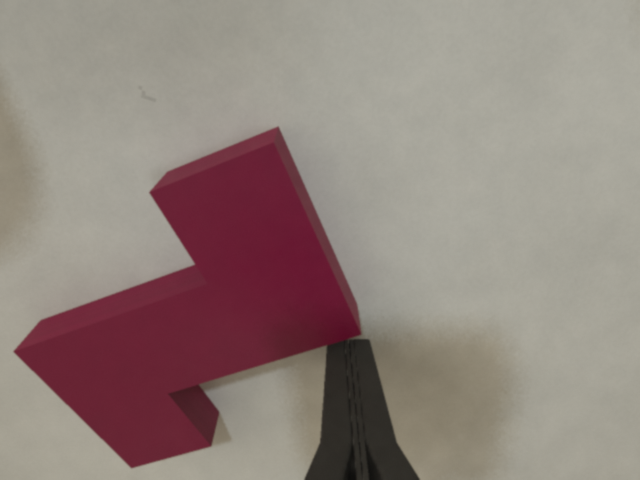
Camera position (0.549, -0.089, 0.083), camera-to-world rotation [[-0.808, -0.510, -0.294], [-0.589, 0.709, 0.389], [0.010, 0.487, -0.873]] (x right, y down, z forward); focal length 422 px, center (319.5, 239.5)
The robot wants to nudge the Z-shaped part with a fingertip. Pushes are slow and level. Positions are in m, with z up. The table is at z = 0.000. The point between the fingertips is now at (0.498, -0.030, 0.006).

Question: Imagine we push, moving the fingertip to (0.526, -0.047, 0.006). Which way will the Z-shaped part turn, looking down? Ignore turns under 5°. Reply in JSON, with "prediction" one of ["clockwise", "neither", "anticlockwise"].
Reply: {"prediction": "anticlockwise"}

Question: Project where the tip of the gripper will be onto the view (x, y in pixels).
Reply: (287, 260)

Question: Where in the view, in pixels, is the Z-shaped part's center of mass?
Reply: (192, 327)

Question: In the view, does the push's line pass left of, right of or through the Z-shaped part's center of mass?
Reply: Right of it
